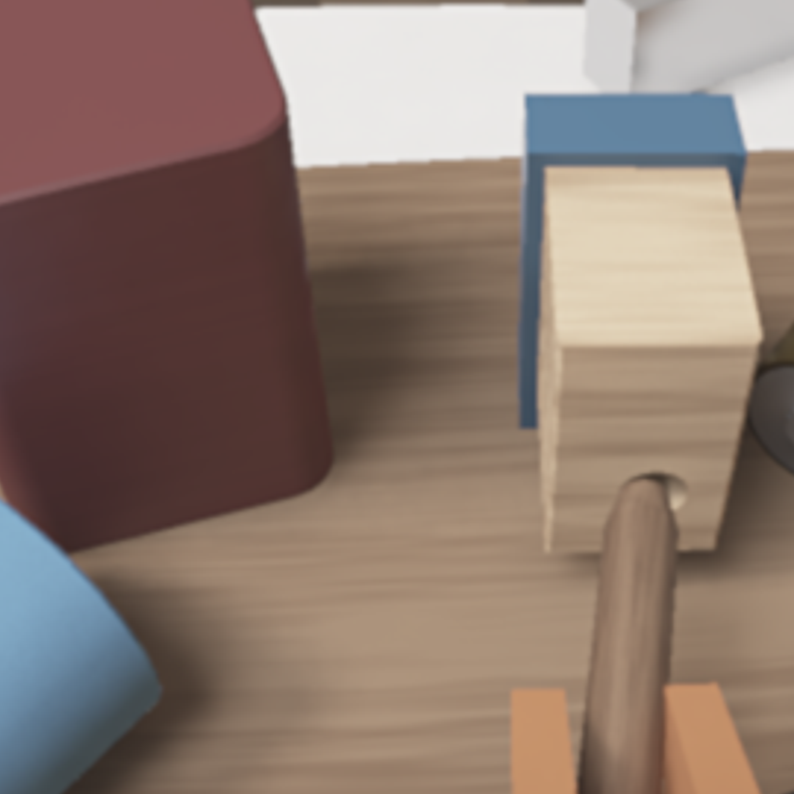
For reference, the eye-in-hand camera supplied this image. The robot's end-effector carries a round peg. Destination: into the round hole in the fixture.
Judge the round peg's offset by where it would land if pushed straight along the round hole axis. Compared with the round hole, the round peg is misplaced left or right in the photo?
Left
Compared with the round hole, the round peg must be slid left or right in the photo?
Right
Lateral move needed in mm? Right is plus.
1 mm
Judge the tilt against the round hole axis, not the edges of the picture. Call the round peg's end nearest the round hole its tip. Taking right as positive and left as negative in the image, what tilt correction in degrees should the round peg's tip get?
-8°
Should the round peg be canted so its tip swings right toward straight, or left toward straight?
Left
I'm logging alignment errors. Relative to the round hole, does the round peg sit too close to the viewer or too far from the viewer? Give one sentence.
It sits too close to the viewer.
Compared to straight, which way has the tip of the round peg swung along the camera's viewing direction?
Away from the camera
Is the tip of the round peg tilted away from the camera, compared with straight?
Yes
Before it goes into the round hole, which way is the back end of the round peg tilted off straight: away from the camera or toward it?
The back end is tilted 2° toward the camera.
